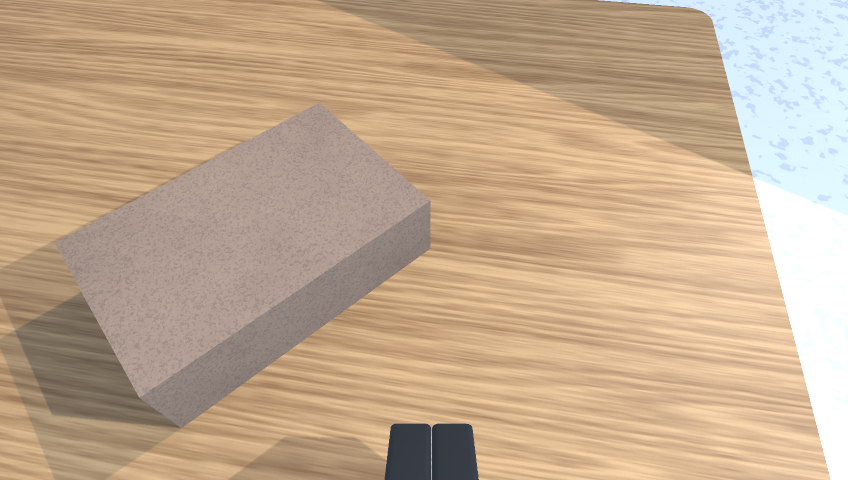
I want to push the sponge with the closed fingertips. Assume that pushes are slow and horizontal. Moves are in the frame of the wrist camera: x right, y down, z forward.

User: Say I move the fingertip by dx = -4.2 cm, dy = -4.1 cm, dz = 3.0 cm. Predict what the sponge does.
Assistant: It slides along with almost no turn.

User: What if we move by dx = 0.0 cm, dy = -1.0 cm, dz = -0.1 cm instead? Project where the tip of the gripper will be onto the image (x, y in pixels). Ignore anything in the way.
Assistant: (431, 420)

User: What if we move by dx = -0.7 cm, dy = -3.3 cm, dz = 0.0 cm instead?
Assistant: (401, 323)

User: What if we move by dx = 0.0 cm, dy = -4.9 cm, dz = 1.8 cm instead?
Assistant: (430, 251)

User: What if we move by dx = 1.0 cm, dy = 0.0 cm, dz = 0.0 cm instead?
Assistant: (475, 459)

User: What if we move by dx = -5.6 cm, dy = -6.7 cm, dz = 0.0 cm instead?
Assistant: (196, 178)

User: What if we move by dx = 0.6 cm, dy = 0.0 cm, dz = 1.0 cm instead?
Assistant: (453, 444)
